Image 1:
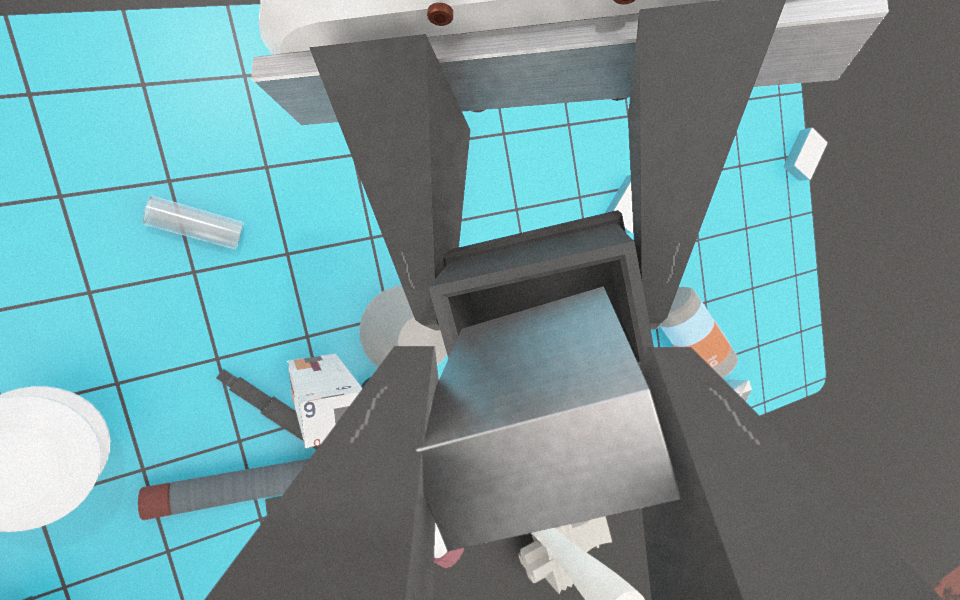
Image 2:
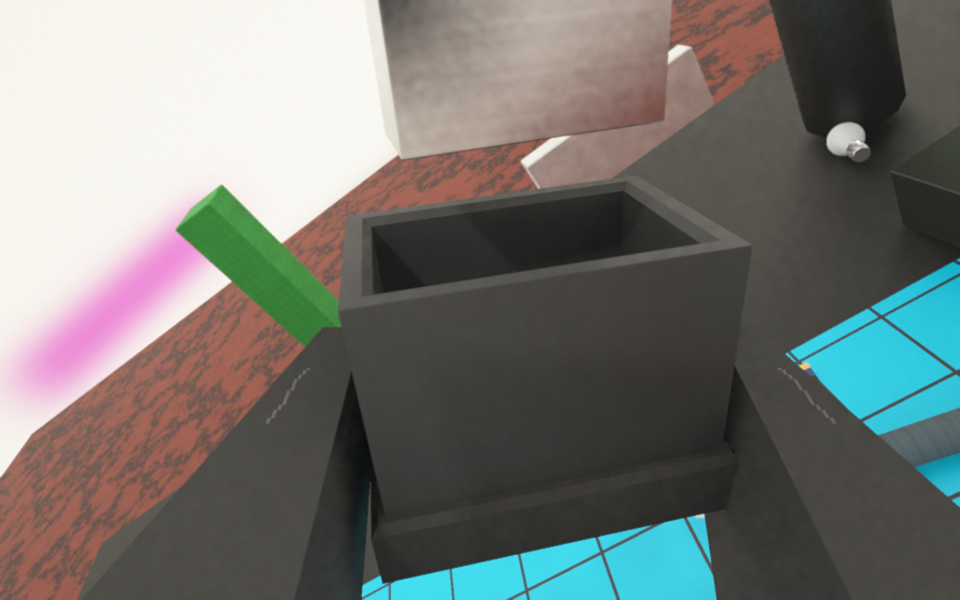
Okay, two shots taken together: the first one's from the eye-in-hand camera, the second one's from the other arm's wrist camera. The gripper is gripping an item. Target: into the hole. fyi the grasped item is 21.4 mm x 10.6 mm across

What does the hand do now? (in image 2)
Twist the item 5° clockwise, as seen from its rear end. Then guide it straight in.
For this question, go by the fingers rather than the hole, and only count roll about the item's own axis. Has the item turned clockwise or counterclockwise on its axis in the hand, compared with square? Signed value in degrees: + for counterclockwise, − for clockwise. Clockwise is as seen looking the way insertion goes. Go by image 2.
19
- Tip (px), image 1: (541, 341)
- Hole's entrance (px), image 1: (543, 331)
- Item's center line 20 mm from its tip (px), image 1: (541, 400)
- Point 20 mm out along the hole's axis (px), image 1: (543, 379)
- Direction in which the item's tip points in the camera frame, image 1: [0.11, -0.26, 0.96]
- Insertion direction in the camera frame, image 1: [0.11, -0.26, 0.96]
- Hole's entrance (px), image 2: (519, 228)
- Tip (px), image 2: (517, 129)
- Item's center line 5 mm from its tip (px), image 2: (514, 65)
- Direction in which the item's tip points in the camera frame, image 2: [0.09, 0.88, 0.46]
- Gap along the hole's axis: 9 mm
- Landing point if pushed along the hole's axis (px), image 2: (523, 233)
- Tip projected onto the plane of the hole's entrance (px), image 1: (541, 322)
